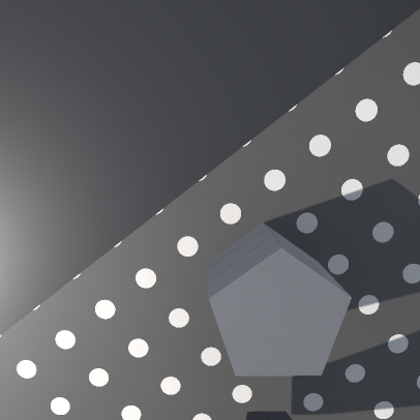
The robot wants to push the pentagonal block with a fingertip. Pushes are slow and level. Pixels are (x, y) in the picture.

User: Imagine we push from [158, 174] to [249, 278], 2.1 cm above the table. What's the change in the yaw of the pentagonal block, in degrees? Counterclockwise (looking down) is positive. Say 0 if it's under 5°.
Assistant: 0
